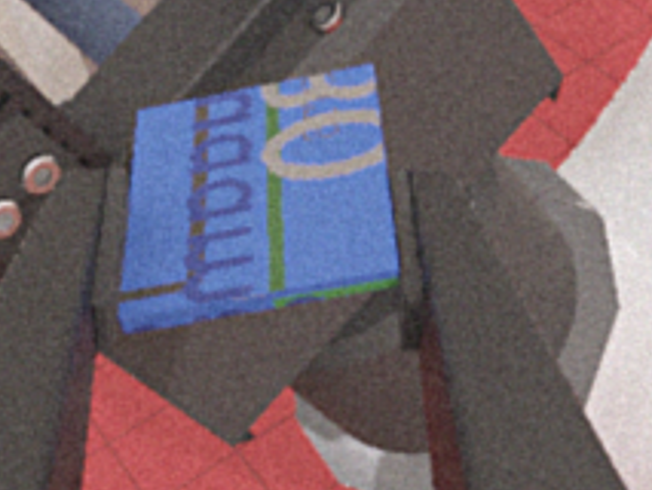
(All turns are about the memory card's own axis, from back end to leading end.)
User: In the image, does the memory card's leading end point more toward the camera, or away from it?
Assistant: Away

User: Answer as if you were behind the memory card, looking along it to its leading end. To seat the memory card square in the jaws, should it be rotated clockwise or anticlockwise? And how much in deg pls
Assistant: Clockwise, 13°
